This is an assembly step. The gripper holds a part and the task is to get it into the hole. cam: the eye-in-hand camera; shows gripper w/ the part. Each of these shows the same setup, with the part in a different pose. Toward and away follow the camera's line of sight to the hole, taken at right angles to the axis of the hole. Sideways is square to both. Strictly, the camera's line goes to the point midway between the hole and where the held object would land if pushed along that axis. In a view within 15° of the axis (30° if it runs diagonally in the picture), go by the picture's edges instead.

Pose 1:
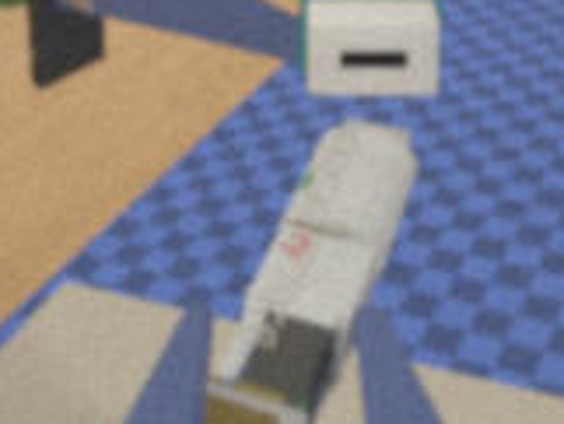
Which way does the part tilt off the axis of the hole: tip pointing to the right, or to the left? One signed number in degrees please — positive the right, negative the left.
19
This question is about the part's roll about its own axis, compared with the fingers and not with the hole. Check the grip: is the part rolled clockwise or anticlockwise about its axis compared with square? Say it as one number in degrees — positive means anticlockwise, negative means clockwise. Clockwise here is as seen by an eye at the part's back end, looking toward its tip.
0
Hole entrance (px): [373, 59]

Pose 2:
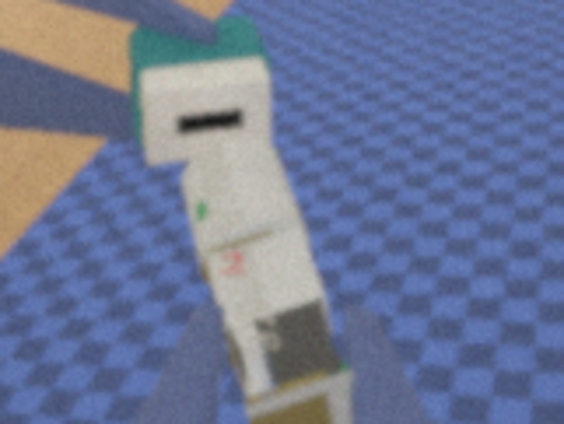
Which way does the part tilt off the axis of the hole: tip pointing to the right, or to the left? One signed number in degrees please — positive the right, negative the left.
0
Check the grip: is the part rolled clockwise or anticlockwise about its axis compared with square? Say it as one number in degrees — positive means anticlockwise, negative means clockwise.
11
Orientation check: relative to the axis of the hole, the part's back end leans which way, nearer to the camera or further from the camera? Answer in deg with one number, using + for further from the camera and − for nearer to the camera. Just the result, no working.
-1
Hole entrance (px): [209, 121]

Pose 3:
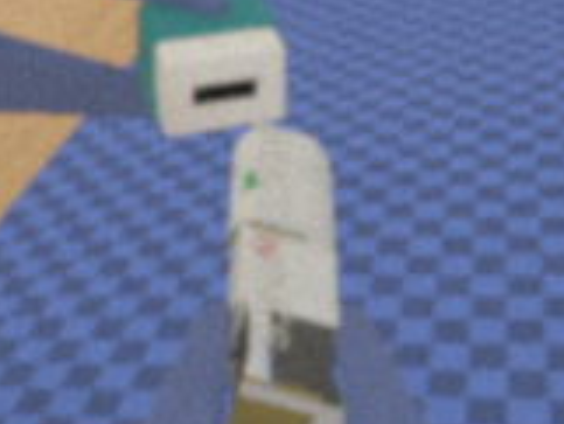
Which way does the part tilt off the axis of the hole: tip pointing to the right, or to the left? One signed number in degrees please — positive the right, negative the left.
16
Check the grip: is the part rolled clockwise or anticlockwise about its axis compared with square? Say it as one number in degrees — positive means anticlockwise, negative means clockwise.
-17
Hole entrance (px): [225, 91]

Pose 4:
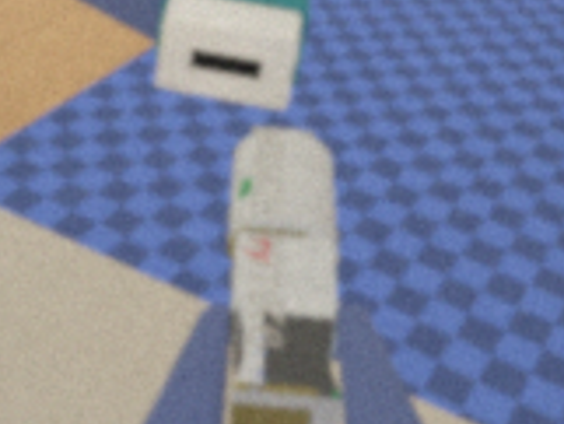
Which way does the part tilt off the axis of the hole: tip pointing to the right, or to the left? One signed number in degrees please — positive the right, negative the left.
-3
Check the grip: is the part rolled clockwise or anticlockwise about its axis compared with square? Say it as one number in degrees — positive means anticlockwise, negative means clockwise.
-5
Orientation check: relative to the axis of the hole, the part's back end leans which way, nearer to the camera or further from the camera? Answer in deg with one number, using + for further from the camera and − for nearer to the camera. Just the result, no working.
-7
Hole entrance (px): [225, 64]
